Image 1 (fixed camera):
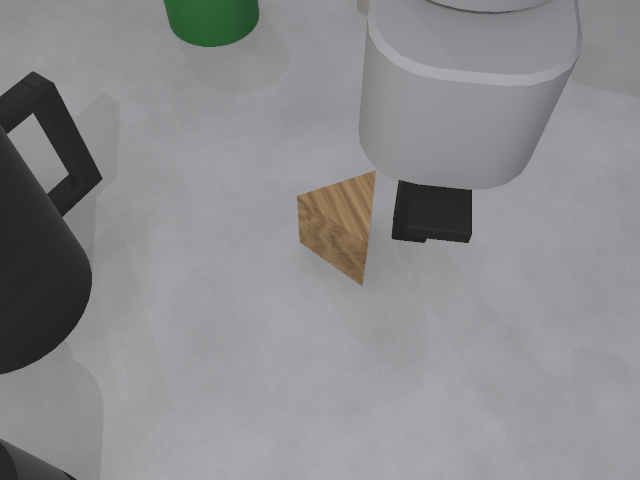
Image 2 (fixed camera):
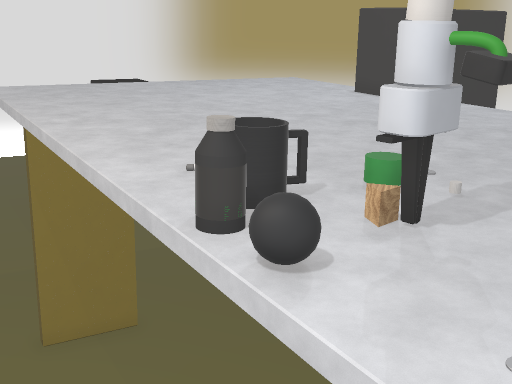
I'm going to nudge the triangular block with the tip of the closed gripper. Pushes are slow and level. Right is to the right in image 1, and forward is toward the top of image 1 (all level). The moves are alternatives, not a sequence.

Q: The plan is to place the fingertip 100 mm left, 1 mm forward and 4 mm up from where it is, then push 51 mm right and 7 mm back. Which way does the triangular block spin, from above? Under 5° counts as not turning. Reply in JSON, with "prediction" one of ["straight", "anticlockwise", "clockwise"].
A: {"prediction": "straight"}

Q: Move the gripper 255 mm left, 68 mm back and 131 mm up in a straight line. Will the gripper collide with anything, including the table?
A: Yes

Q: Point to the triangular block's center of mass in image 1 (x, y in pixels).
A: (345, 226)

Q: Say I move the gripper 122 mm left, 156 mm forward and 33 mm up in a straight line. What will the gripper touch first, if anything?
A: The triangular block

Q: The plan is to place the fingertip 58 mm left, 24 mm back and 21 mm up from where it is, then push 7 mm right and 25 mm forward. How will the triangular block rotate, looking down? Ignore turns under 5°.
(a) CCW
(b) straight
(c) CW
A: c

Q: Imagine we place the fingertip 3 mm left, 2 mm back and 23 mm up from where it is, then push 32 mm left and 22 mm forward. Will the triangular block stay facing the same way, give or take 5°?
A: No.

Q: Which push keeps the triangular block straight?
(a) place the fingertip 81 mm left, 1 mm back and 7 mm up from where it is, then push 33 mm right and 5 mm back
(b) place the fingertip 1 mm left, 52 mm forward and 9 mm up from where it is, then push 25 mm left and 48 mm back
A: (a)
